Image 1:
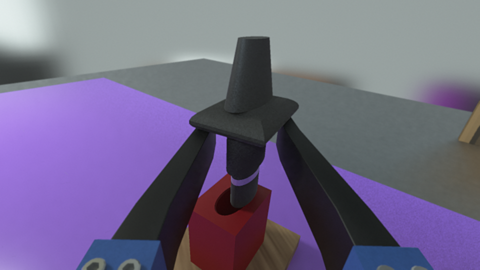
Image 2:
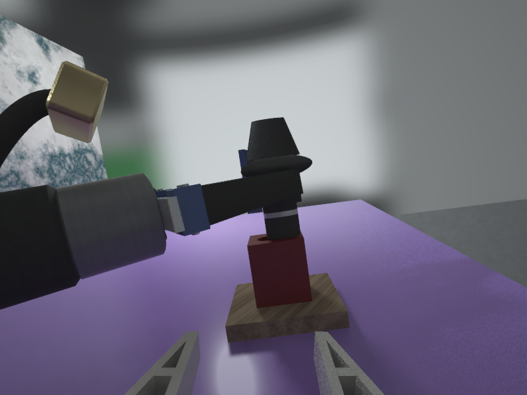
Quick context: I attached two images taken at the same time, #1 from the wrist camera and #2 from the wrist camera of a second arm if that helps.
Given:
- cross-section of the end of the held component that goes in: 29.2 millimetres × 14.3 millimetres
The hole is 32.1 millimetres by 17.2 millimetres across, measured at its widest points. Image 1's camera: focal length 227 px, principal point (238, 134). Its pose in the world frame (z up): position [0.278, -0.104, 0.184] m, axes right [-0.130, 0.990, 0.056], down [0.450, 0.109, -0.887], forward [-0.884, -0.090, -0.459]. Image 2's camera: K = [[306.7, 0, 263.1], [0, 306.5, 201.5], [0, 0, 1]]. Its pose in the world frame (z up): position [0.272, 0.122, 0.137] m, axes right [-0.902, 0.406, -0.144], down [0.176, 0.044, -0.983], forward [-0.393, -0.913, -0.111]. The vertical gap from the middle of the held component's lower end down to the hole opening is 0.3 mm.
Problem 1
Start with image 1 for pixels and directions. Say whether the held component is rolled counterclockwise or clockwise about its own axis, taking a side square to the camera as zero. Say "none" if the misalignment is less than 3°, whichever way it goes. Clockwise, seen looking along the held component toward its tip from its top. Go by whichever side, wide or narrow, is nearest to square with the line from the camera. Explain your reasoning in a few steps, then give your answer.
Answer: Across its tip, its midline runs from (235, 191) to (253, 198)
Square to the camera, that would run from (234, 193) to (254, 195)
So it's rolled about 25° clockwise
Answer: Clockwise

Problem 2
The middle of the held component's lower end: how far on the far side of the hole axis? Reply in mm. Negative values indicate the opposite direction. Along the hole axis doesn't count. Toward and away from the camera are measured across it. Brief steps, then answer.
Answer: Image 1: tip at (244, 194), hole at (233, 198)
Image 2: tip at (284, 236), hole at (275, 237)
Let g be the gap along the axis, d the offset away from image 1's camera, and s the offset to the right in image 1
s ≈ 6.8 mm
In image 1 it looks 2.9 mm out along the axis: 0.73 g + 0.68 d - 0.02 s = 2.9
In image 2 it looks 7.0 mm across the axis (right is positive): 0.88 d + 0.48 s = 7.0
Solving: g = 0.2 mm, d = 4.2 mm
Answer: 4.2

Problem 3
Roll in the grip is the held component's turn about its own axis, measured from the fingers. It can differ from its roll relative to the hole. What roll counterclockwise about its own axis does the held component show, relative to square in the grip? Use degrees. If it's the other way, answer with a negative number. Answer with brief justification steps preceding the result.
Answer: Across its tip, its midline runs from (235, 191) to (253, 198)
Square in the fingers, that would run from (234, 194) to (254, 194)
So it's rolled about 28° clockwise
Answer: -28

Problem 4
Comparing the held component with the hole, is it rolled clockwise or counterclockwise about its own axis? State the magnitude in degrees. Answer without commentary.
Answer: Counterclockwise, 4°

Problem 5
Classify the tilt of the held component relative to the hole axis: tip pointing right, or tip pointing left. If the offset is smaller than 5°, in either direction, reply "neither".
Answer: neither

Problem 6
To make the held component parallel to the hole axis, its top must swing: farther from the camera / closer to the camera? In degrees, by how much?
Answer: Closer, 1°

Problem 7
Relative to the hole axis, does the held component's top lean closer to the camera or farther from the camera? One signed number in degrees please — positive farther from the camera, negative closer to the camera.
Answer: 1
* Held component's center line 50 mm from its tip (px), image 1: (248, 128)
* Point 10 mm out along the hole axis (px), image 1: (234, 186)
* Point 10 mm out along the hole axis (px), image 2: (274, 225)
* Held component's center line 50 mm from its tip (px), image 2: (275, 178)
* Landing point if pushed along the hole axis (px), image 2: (284, 237)
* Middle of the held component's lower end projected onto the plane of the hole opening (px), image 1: (244, 194)
